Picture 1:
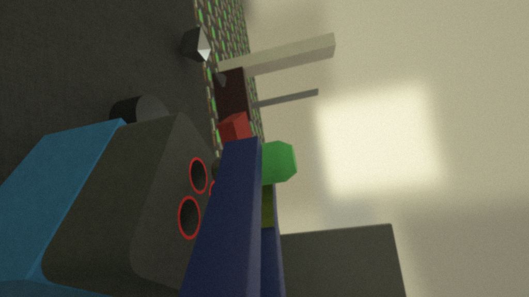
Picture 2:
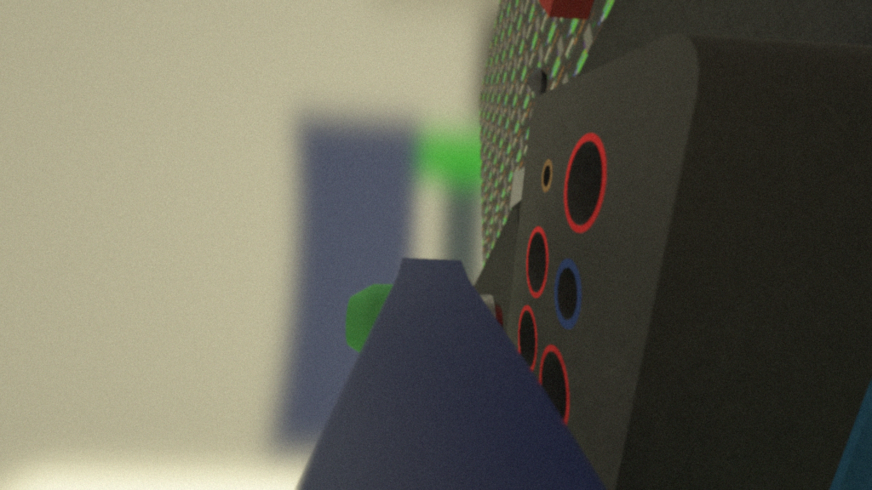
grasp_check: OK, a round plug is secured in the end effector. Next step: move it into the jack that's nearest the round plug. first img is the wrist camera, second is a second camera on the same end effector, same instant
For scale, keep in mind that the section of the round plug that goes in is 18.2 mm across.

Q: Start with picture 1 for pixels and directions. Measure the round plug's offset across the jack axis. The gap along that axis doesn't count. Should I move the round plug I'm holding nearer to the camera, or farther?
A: I should move it nearer.
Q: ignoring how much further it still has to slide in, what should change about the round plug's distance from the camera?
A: make it closer
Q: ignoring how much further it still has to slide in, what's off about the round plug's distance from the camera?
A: it's too far
